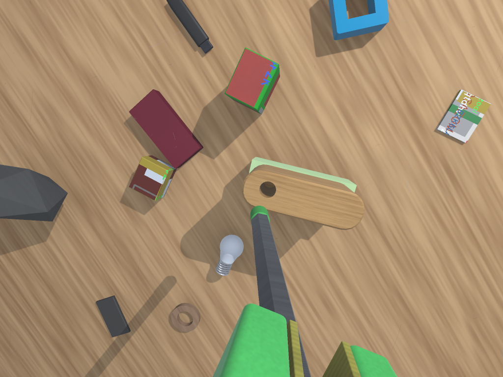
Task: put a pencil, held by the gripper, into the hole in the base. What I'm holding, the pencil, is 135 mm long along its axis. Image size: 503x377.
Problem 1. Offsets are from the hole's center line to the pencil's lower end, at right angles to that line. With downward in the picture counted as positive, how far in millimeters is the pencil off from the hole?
+9.7 mm
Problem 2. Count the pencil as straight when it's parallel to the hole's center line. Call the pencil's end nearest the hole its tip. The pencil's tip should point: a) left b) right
b
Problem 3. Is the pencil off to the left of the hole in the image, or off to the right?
It's off to the left.
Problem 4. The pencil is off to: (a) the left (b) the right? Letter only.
a
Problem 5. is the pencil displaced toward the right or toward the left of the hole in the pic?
toward the left
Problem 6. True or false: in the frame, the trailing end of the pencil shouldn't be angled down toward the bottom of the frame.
True
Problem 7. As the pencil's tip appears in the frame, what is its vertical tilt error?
Tip tilted up
